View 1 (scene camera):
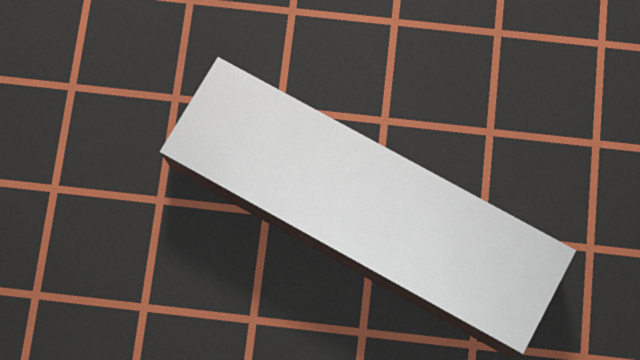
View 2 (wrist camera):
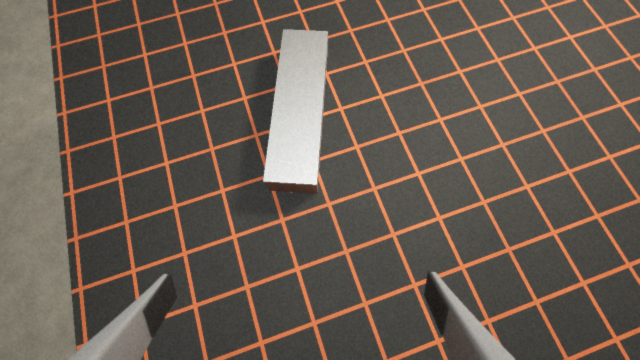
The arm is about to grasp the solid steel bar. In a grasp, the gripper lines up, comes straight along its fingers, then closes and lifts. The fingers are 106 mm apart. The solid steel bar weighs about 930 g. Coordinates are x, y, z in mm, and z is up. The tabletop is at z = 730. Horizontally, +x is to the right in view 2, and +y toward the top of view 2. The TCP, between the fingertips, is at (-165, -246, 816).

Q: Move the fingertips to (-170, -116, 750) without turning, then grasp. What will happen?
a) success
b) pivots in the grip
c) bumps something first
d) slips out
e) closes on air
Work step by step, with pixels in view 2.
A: Open fingertips: (233, 102) and (371, 100)
Their height above the table: 20 mm
Way in: clear.
The fingers overlap it by 12 mm from their tips.
Width at the pads: 37 mm
Once gripped, the pads press on it head-on.
Weight: about 930 g
Center of mass: (299, 108)
The pads can hold that.
Answer: a

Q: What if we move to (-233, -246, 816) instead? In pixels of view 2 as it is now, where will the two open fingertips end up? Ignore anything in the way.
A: (14, 285) and (263, 282)

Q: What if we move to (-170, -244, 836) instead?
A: (134, 281) and (428, 278)

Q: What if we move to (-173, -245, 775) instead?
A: (196, 280) and (386, 279)
